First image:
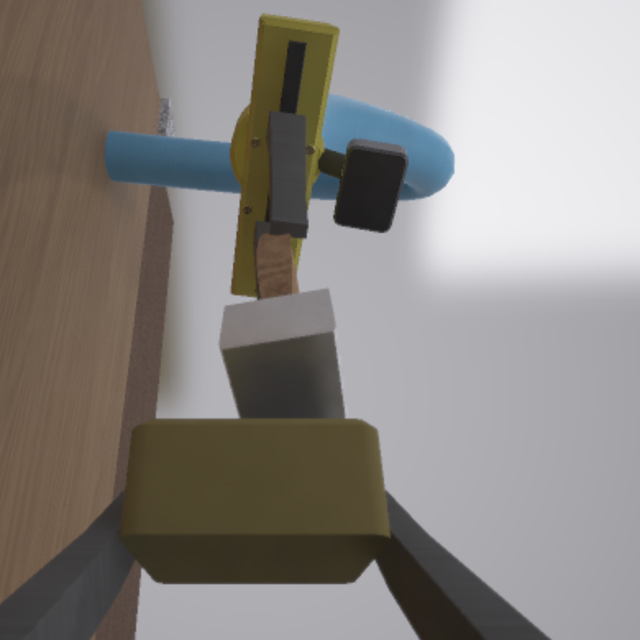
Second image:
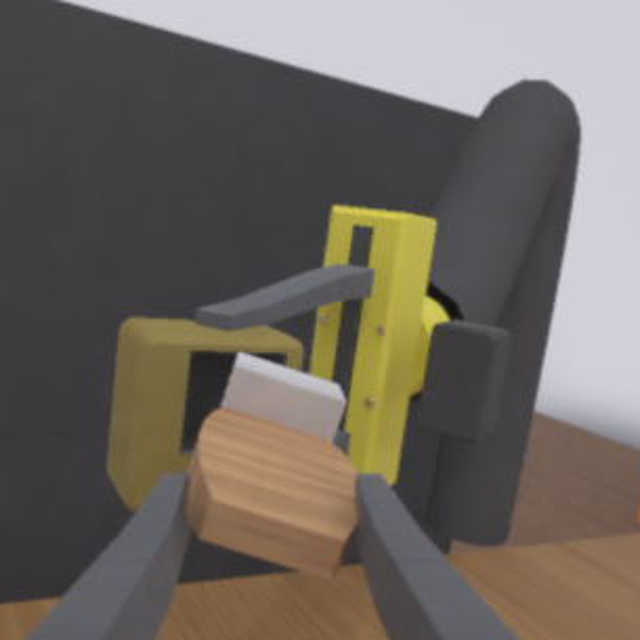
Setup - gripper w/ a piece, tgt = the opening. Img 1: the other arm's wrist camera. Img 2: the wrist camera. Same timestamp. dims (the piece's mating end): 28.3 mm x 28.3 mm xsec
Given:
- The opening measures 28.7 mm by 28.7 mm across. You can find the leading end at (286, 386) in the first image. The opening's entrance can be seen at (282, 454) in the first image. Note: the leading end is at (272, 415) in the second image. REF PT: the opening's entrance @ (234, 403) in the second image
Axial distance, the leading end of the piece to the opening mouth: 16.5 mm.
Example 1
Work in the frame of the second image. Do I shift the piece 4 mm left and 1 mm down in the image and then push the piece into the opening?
No. Tilt the piece's tail end 25° right and 5° down in the image, pivoting on its leading end. Turn it 12° counterclockwise, as seen from its tail end. Then make that move, and guide it straight in.
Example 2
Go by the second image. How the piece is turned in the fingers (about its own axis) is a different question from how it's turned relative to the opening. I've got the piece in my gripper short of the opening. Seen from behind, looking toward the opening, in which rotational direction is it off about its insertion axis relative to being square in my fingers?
Clockwise
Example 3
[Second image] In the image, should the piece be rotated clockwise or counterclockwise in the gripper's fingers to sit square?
counterclockwise
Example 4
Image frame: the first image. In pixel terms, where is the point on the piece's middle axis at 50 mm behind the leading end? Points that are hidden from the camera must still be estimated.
(283, 297)
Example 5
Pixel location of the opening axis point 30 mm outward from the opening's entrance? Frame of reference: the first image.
(279, 350)
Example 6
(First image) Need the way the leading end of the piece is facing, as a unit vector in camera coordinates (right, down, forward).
[-0.03, 0.58, -0.81]
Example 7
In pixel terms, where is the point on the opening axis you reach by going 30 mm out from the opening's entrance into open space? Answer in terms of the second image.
(279, 436)
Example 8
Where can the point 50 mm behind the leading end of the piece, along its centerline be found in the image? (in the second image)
(272, 477)
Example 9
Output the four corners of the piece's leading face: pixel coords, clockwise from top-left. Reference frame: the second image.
(240, 354), (334, 385), (302, 475), (210, 445)
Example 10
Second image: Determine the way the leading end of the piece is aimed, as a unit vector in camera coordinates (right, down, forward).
[0.00, -0.14, 0.99]
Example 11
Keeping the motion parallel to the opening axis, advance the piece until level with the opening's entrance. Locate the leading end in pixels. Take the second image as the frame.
(248, 399)
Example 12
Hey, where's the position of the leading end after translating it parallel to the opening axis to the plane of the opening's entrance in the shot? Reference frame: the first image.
(288, 447)
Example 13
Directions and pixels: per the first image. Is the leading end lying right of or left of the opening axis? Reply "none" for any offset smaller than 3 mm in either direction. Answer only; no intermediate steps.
none
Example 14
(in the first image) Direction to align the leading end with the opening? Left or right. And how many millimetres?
left, 1 mm
